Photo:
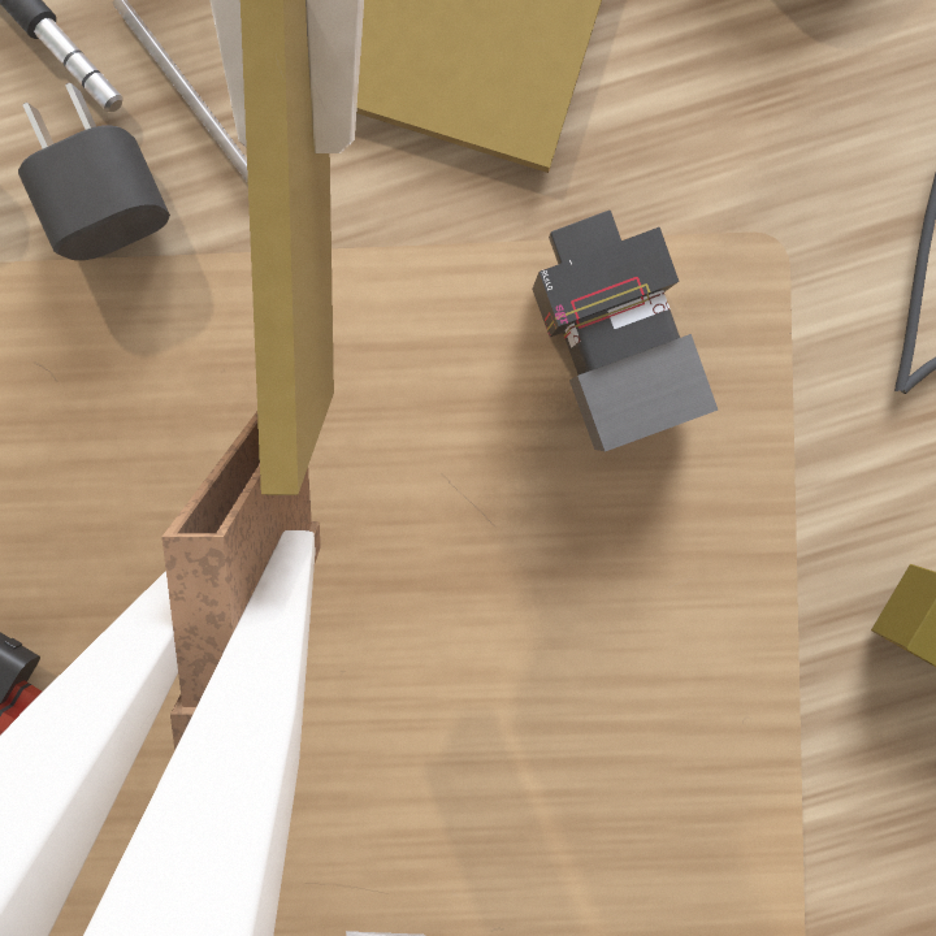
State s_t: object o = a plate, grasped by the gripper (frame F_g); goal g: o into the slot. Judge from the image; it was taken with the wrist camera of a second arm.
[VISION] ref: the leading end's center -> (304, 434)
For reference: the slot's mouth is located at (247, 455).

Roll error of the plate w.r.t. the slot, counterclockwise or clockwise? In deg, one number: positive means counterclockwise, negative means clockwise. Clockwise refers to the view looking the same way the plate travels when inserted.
3

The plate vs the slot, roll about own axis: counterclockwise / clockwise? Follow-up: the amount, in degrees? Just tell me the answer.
Counterclockwise, 3°

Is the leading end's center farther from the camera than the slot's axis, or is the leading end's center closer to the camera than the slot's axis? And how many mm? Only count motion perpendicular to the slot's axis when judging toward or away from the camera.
Closer, 3.0 mm

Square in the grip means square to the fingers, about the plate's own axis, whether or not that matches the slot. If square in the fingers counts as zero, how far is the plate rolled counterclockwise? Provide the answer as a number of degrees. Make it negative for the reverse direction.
3

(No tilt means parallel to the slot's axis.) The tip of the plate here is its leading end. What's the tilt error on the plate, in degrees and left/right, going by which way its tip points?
2° left

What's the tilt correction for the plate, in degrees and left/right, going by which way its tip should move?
2° right

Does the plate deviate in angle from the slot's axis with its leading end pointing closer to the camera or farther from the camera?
Closer
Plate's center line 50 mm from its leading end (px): (296, 139)
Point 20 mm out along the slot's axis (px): (238, 347)
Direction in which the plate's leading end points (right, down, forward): [-0.03, 0.96, 0.29]
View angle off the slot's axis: 71°
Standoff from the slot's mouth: 4.3 mm
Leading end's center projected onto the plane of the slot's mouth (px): (306, 457)
